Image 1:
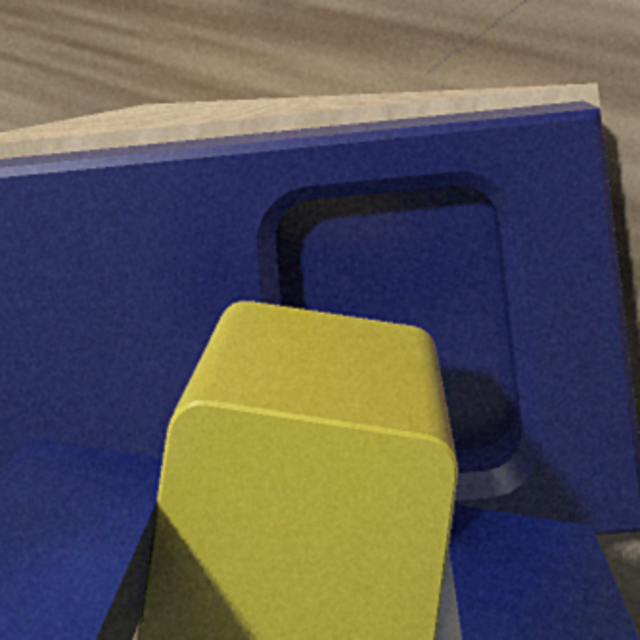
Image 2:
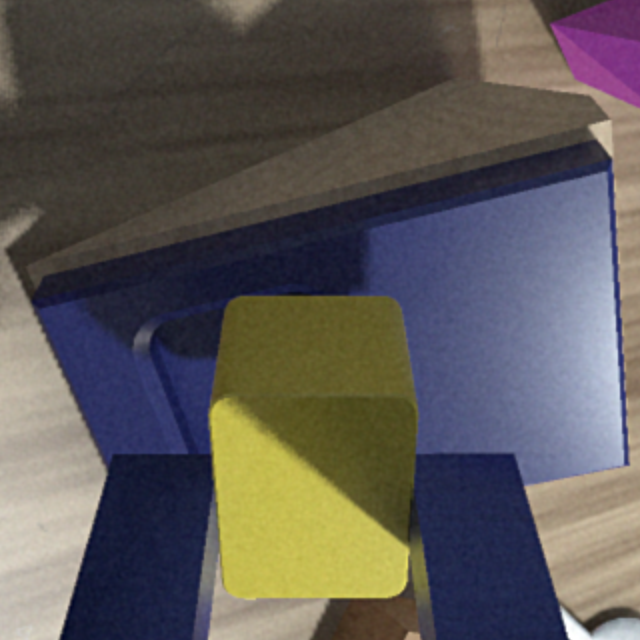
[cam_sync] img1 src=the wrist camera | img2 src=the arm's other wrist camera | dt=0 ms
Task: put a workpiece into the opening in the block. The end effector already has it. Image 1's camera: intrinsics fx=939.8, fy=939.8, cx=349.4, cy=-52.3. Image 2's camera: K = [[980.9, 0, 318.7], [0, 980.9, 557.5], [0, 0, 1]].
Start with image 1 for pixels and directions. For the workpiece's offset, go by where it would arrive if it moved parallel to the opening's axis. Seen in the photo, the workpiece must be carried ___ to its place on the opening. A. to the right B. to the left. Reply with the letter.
A
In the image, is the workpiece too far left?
Yes
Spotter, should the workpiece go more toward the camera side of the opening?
Yes
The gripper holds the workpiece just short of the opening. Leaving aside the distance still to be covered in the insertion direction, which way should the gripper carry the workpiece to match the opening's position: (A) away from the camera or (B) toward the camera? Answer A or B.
B
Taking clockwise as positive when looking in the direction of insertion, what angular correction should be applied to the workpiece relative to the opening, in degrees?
-14°
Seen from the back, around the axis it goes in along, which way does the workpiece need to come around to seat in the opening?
Counterclockwise
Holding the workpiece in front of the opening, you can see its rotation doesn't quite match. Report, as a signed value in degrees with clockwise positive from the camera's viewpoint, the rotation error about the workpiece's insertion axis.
+14 degrees
